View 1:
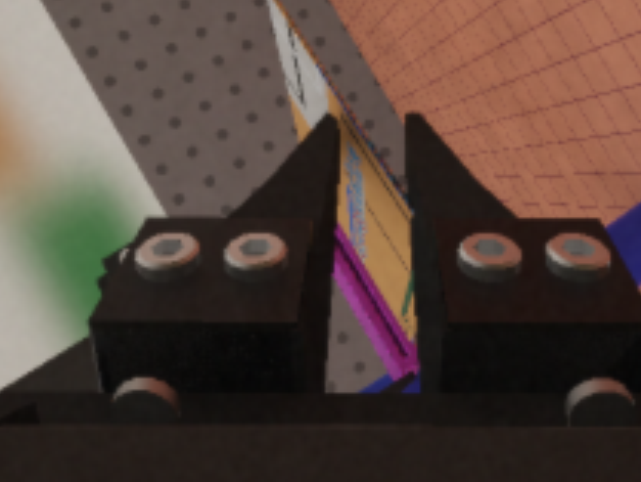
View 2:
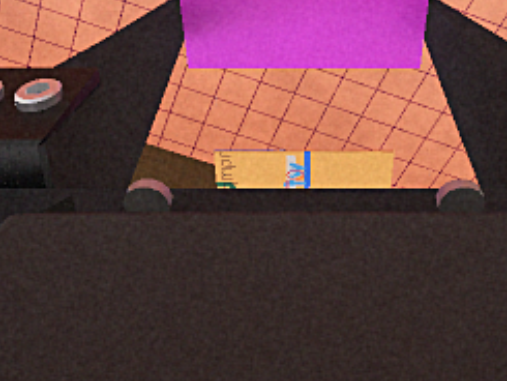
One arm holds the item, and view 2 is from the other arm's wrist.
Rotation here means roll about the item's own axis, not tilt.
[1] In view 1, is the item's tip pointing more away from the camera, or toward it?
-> away
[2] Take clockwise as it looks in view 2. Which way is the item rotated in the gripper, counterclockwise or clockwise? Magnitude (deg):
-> 31.4° clockwise
